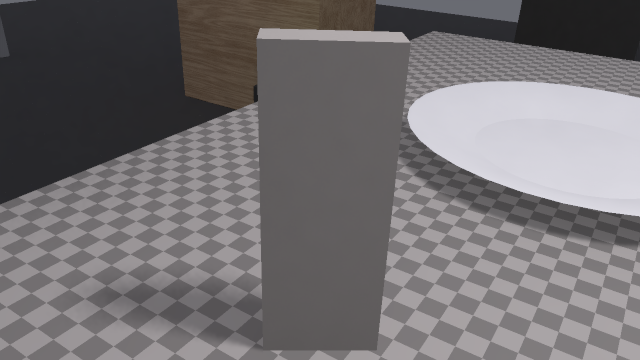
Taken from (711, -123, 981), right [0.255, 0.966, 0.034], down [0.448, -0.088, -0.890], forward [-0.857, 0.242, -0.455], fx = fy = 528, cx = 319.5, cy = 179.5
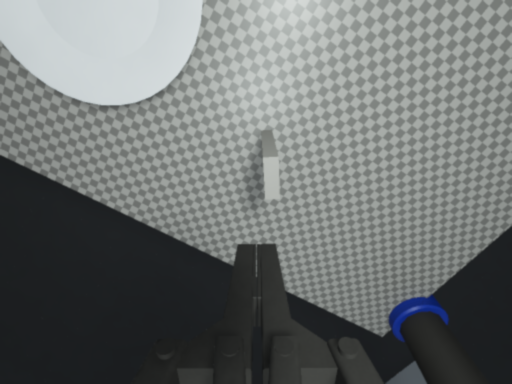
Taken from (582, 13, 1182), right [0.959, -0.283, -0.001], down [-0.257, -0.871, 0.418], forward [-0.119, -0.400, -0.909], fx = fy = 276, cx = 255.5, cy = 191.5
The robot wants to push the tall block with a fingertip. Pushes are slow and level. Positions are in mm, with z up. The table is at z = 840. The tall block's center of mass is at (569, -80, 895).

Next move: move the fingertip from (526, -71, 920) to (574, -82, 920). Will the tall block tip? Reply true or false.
true
